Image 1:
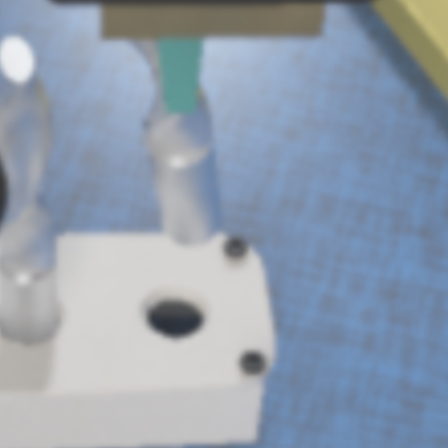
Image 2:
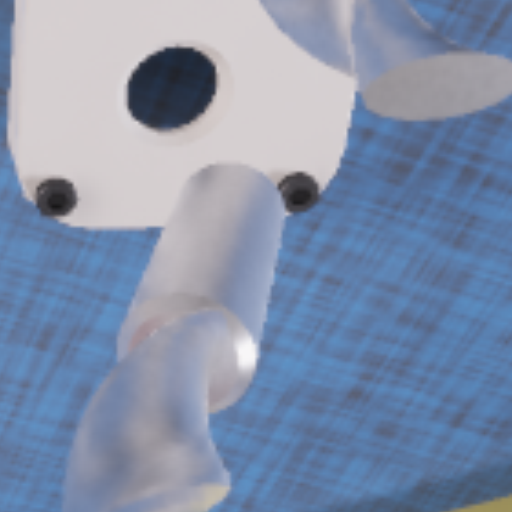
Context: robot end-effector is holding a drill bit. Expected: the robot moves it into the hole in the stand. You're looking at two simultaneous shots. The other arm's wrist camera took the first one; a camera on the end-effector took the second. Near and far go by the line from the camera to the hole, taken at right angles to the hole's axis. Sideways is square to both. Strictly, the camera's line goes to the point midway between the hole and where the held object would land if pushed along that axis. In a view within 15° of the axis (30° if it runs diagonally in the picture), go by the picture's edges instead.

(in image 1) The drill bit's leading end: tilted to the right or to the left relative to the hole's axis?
right

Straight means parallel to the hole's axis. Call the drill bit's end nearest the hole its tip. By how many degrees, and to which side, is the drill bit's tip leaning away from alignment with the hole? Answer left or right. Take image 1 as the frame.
5.0 degrees, right

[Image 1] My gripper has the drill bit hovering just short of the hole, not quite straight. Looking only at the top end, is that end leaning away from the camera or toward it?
Toward the camera.

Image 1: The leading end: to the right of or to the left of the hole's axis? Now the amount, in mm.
2.0 mm right

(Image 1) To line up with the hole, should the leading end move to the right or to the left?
left
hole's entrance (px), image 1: (175, 312)
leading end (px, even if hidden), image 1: (191, 221)
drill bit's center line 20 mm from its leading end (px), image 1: (185, 179)
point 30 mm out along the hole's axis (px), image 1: (182, 209)
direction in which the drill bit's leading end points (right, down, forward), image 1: [-0.06, 0.28, 0.96]
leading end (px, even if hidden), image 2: (230, 208)
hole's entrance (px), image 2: (175, 94)
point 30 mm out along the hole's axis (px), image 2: (242, 206)
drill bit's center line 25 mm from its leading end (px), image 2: (203, 295)
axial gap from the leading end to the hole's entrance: 26.8 mm
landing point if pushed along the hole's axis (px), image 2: (172, 108)
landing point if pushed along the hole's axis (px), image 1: (185, 313)

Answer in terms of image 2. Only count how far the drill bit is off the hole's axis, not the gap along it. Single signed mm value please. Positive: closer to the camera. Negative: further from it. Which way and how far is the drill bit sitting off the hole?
-1.6

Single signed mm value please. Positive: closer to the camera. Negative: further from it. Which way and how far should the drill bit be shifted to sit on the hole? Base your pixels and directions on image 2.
1.6
